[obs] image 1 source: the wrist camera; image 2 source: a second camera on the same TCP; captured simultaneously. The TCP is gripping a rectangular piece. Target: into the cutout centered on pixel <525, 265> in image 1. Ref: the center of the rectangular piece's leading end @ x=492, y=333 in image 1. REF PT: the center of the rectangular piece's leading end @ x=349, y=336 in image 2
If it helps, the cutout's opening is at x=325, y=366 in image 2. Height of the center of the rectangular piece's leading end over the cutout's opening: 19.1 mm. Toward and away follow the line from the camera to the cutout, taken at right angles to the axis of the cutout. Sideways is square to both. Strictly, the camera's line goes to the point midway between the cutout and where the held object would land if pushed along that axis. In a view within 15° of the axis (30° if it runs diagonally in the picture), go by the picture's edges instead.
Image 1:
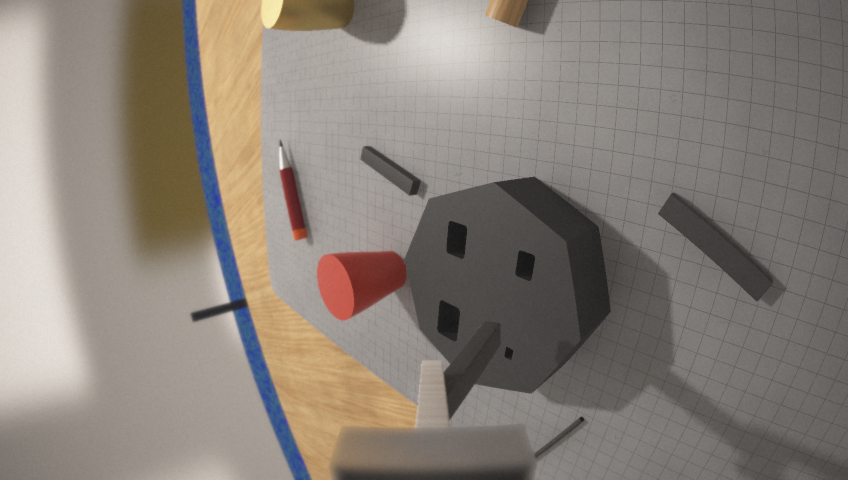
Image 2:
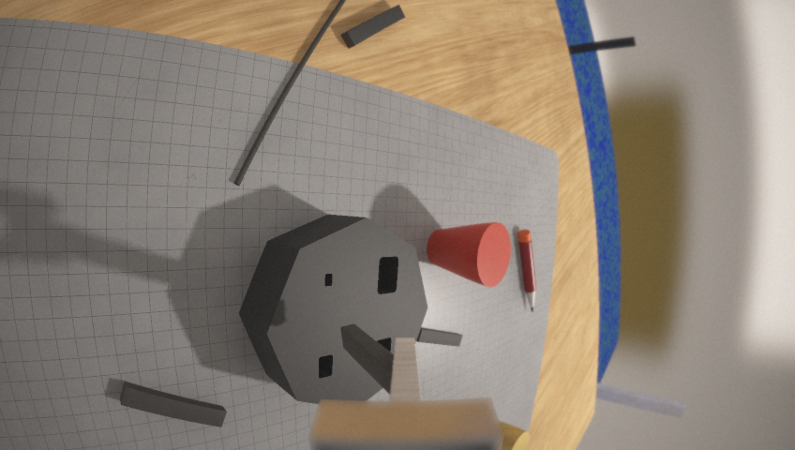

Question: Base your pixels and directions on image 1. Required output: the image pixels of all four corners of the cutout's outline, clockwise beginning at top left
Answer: x=518, y=249, x=535, y=255, x=531, y=281, x=514, y=275

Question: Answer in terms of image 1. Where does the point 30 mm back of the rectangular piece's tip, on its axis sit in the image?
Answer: x=459, y=378

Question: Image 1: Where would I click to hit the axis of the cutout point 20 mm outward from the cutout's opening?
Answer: x=494, y=279

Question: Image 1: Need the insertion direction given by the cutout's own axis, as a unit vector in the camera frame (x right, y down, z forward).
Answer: [0.72, -0.18, 0.67]

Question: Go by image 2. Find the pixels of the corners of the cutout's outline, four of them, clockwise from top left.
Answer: x=318, y=357, x=332, y=354, x=332, y=375, x=318, y=378

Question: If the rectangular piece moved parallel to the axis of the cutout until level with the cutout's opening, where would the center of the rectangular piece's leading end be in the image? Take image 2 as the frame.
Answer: x=322, y=323

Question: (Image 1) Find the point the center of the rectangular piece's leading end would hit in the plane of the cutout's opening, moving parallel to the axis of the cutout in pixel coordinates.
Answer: x=520, y=316

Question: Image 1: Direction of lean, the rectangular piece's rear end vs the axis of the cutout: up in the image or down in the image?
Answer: down

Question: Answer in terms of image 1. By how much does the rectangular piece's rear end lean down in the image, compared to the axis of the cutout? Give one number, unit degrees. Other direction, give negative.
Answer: 13

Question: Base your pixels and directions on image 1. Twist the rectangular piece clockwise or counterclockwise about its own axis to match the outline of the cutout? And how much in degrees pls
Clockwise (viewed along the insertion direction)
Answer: clockwise, 10 degrees

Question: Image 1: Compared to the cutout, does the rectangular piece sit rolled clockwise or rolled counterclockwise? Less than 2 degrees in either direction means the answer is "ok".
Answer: counterclockwise

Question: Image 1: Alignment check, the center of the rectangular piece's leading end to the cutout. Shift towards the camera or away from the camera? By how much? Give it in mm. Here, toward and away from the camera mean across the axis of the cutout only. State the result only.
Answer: towards, 13.3 mm

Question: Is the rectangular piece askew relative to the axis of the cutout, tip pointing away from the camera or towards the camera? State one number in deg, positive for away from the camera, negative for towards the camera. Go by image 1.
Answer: 13

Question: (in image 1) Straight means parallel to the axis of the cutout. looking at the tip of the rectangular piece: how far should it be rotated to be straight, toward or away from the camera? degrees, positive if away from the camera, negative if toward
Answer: -13°
